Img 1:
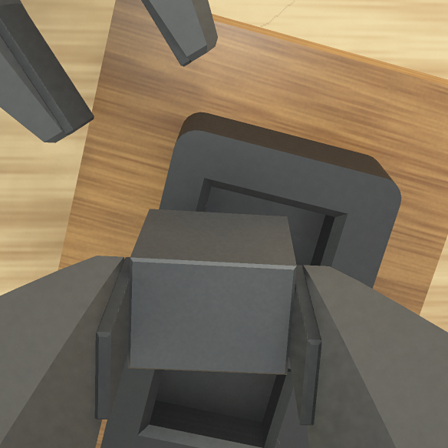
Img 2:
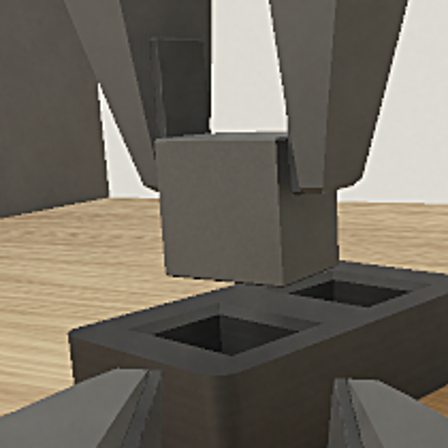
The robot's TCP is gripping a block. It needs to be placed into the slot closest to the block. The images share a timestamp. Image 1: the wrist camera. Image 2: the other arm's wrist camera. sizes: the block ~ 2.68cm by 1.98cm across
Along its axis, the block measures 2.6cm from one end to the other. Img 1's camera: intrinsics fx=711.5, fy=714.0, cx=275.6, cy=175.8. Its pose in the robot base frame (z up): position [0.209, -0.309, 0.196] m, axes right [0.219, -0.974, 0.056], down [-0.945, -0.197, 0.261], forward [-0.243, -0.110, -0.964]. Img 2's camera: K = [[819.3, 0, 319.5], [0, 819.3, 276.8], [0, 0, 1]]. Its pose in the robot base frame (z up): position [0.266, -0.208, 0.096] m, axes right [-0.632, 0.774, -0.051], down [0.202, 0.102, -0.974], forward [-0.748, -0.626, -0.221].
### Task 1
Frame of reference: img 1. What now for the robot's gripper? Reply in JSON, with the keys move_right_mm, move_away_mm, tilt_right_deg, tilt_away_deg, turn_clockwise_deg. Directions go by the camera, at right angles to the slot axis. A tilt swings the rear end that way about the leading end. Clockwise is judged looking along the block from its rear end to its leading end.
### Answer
{"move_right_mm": 9.5, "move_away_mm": 2.9, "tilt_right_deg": 0, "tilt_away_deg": 0, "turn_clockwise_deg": 11}
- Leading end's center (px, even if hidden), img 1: (216, 259)
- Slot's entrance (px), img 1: (261, 249)
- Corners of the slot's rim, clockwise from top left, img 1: (211, 188), (336, 220), (309, 306), (187, 278)
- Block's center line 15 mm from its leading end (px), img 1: (213, 291)
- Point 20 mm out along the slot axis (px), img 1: (265, 287)
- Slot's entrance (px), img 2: (224, 326)
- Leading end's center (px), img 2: (253, 271)
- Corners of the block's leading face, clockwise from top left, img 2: (169, 276), (229, 257), (336, 266), (282, 288)
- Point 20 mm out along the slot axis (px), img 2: (217, 229)
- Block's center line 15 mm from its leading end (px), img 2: (248, 193)
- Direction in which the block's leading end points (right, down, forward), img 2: [0.04, 0.97, 0.22]
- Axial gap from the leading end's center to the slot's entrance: 13 mm
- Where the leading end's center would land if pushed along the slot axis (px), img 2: (257, 334)
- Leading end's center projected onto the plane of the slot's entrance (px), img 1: (217, 237)
